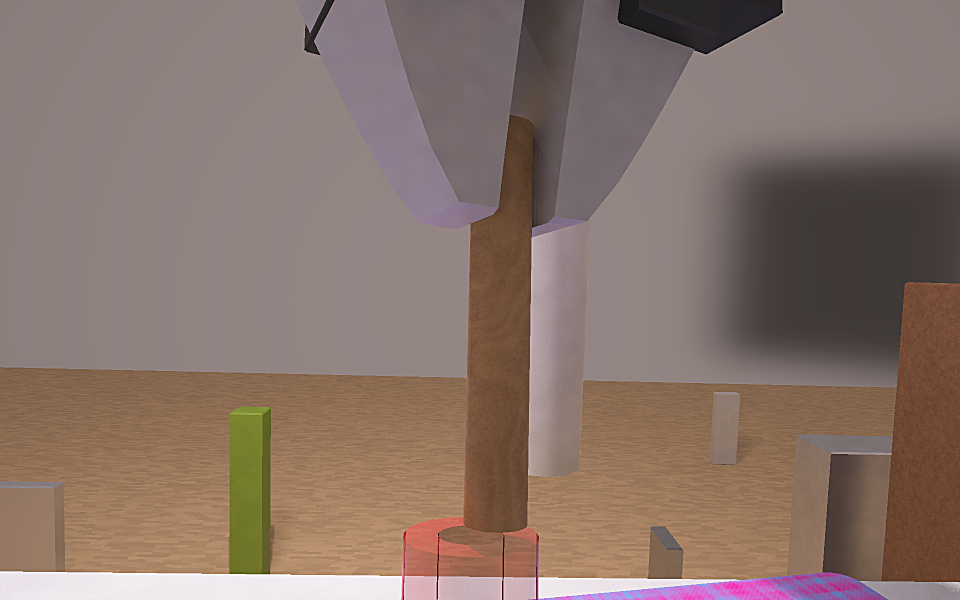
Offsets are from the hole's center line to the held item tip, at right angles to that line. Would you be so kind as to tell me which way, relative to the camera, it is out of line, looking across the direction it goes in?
Toward the camera

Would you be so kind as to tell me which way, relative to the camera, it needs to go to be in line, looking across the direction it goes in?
Away from the camera

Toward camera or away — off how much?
3 mm toward the camera.

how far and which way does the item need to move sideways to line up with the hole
4 mm left

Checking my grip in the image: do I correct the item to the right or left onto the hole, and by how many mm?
Left, 4 mm
